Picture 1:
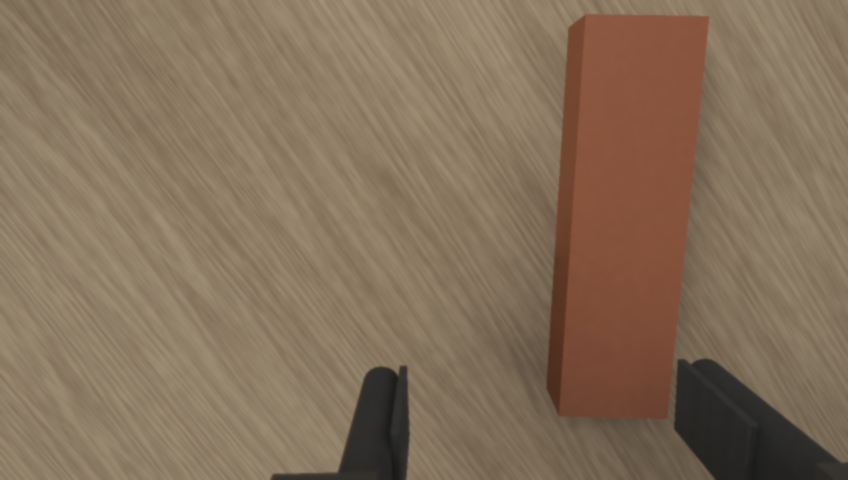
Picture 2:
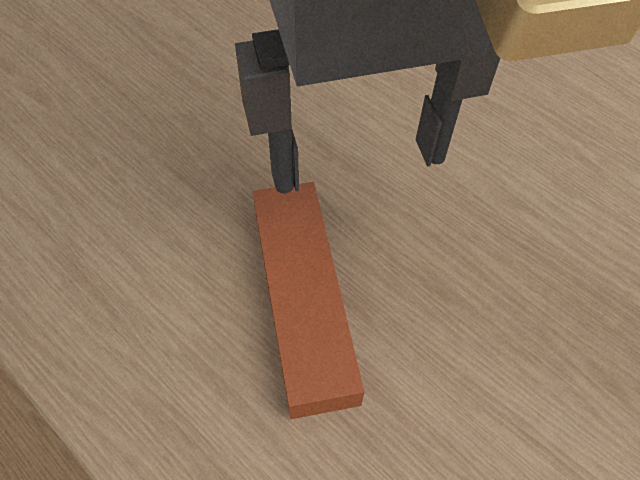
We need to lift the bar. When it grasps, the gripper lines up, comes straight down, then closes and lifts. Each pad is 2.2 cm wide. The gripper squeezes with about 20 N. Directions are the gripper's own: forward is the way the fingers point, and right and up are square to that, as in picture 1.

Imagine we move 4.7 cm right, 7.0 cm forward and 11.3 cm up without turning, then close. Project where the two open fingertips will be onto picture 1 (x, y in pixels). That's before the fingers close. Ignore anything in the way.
(530, 33) and (738, 26)

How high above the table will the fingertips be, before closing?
1.4 cm

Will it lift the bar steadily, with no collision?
Yes

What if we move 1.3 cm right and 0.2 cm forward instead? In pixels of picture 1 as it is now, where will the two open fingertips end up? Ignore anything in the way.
(451, 396) and (715, 390)

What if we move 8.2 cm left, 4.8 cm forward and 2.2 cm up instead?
(192, 291) and (401, 285)
